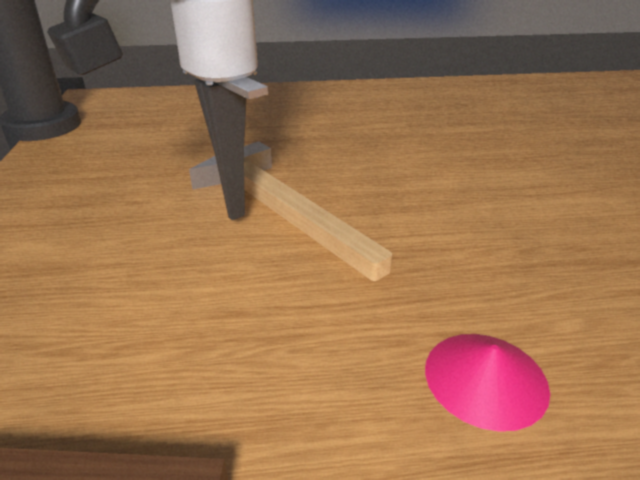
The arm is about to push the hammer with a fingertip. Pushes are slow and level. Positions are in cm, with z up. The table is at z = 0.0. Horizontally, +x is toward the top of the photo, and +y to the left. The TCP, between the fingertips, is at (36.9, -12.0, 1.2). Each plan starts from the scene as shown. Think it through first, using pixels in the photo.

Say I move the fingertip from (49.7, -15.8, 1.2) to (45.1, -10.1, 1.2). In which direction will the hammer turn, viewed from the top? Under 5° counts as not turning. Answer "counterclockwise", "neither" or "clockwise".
Center of mass: (244, 169)
Path: (288, 153) to (229, 173)
Looking along the push, its line passes 0.1 cm right of the center of mass.
That leaves almost no lever to turn it.
Answer: neither

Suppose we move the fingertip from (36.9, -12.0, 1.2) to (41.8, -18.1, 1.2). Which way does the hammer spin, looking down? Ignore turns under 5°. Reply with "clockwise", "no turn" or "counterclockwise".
Center of mass: (244, 169)
Path: (236, 217) to (307, 189)
Looking along the push, its line passes 7.4 cm right of the center of mass.
Pushing on the right turns it counterclockwise.
Answer: counterclockwise

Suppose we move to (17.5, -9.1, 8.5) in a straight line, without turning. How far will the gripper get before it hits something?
Path of the gripper's tip: (236, 217) to (106, 308)
Height above the table: 1.2 cm to 8.5 cm
Nothing is in the way.
Answer: All the way
